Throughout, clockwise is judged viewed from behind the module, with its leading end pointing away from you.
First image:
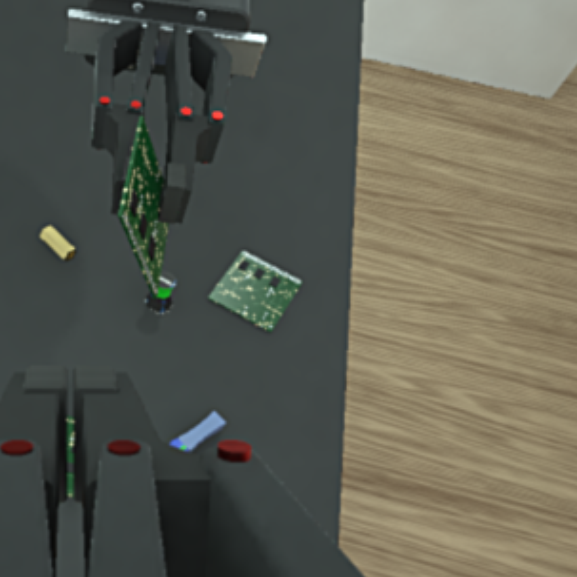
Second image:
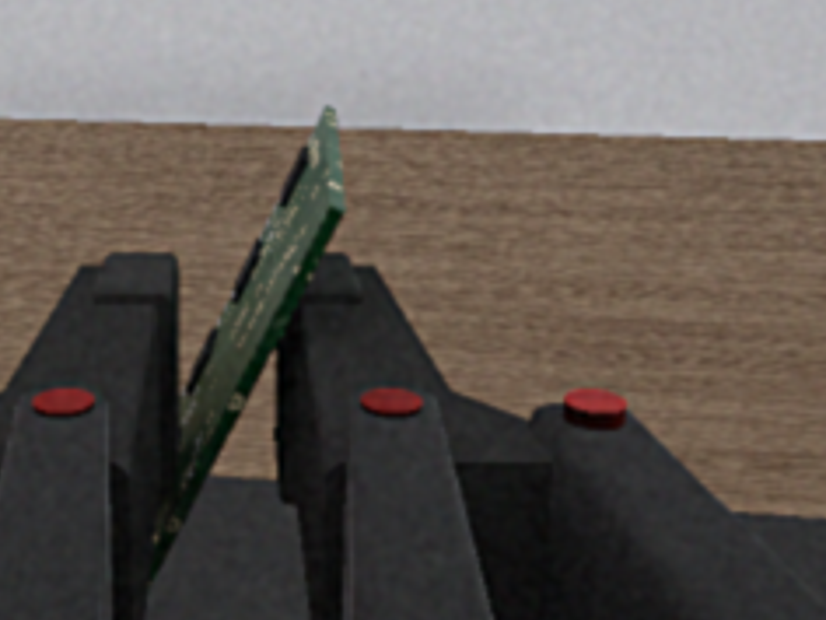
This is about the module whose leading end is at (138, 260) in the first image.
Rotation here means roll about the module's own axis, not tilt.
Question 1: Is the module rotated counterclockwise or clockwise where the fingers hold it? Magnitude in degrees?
clockwise, 25.3 degrees
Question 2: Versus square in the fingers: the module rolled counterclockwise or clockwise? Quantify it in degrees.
clockwise, 25.3 degrees
